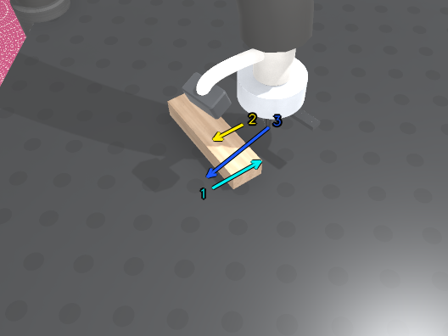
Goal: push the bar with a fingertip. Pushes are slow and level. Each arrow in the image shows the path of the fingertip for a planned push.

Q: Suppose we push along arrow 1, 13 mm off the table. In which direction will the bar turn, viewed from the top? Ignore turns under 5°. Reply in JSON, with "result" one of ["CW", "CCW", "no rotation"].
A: {"result": "CCW"}
